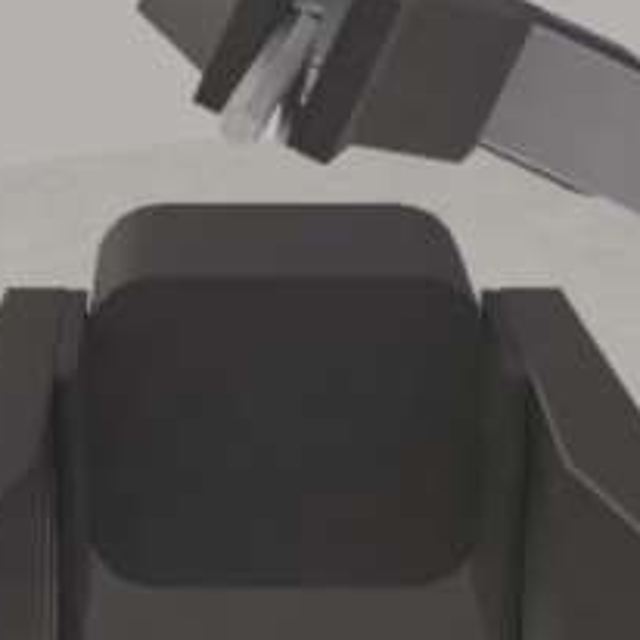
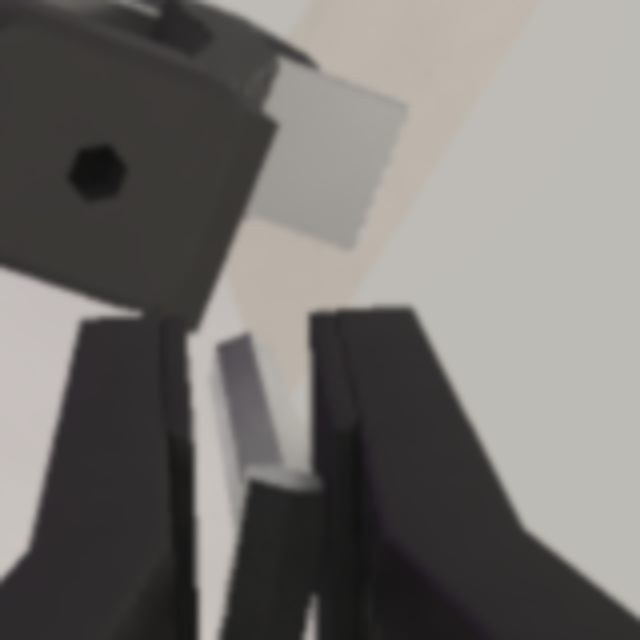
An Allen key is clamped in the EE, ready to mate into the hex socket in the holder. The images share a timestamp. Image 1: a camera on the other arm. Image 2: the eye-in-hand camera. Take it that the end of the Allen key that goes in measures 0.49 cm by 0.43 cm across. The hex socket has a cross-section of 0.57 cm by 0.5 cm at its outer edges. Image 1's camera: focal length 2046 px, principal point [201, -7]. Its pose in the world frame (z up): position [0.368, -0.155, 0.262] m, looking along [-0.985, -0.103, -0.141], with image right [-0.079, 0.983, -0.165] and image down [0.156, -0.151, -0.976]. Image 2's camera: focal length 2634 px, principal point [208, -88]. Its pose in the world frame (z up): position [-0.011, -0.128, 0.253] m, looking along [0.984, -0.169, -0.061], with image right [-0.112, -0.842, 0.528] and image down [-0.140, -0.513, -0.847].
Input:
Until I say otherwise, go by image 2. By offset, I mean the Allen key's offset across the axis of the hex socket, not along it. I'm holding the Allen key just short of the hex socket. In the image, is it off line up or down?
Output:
down
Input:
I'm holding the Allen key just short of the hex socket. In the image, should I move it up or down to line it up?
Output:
up
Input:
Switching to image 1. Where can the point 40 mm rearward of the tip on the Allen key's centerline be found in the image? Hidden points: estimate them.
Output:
[298, 30]
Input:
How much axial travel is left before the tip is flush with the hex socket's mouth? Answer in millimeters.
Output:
60.2 mm
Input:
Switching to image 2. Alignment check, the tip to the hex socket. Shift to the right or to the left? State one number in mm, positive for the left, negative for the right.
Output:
-0.6
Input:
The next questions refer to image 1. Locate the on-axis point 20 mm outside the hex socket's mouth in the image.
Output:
[248, 250]
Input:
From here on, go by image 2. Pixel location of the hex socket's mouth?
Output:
[97, 173]
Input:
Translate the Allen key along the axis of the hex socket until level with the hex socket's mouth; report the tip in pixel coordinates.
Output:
[91, 188]
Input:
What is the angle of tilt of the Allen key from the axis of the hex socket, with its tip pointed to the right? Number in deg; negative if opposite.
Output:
11
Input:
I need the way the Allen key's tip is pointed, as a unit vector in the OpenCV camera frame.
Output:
[-0.03, -0.02, 1.00]
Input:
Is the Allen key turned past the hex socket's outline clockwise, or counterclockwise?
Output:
counterclockwise
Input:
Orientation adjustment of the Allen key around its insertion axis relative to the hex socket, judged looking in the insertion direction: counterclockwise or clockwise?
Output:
clockwise
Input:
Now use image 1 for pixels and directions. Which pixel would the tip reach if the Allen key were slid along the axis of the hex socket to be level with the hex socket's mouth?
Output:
[253, 362]
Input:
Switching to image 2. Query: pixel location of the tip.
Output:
[243, 366]
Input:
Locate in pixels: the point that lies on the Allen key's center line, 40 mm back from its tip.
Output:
[277, 512]
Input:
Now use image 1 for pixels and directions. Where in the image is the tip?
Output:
[239, 127]
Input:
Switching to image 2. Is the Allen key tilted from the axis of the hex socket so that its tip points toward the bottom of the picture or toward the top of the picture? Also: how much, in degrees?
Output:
down, 5 degrees
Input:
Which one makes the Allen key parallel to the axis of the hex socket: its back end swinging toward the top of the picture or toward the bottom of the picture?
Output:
down
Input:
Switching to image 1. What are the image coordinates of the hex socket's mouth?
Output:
[253, 344]
